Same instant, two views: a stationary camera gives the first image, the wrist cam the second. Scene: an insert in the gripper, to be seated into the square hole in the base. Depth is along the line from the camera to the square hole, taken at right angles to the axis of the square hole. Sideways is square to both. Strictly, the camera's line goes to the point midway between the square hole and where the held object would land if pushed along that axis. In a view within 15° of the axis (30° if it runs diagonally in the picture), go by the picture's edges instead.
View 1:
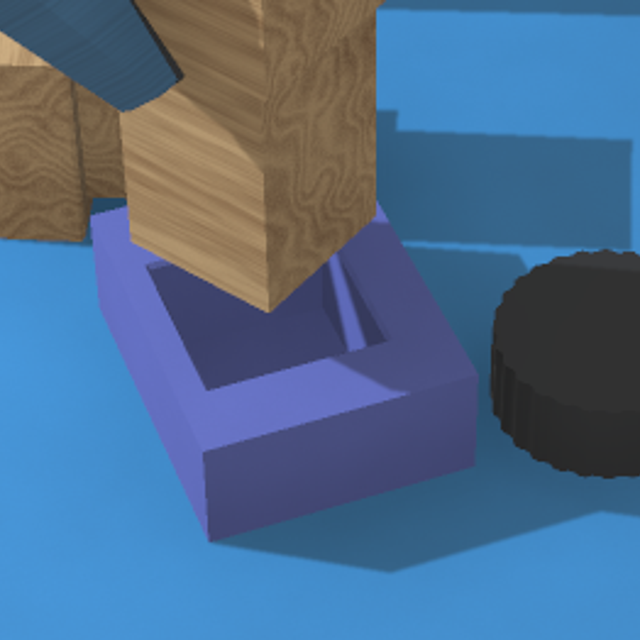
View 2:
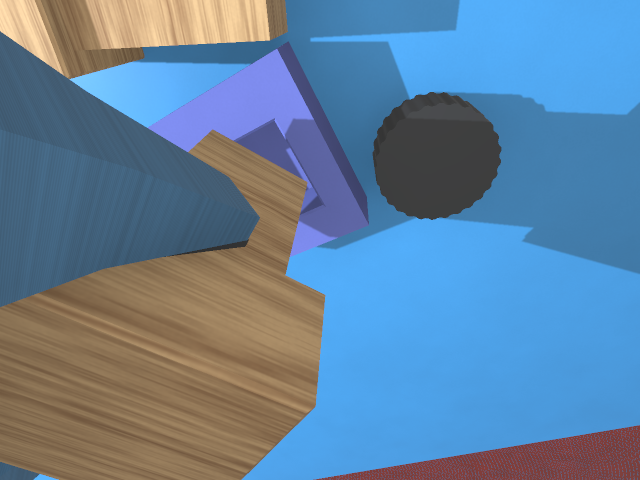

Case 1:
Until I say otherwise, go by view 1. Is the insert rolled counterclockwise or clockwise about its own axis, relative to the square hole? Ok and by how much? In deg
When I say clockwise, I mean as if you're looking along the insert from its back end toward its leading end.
Counterclockwise, 32.2 degrees
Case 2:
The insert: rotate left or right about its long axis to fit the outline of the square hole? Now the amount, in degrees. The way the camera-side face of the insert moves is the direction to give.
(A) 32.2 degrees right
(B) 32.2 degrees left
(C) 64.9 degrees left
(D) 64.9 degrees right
B
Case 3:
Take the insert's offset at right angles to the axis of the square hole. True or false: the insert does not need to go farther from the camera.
True
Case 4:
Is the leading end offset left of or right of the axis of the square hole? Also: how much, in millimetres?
Left, 2 mm
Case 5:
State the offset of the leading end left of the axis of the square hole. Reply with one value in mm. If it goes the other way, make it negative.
+2
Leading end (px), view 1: (253, 228)
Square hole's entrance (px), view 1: (266, 301)
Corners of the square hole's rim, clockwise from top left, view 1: (150, 266), (321, 220), (386, 338), (209, 387)
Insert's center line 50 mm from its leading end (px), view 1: (245, 36)
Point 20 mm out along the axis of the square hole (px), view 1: (263, 231)
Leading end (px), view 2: (241, 197)
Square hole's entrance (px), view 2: (258, 186)
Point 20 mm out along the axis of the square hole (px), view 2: (247, 208)
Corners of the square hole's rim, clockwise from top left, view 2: (192, 165), (274, 121), (322, 205), (246, 239)
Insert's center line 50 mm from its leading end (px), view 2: (192, 283)
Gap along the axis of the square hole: 17 mm
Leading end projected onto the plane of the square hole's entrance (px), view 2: (251, 178)
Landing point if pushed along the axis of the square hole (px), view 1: (256, 289)
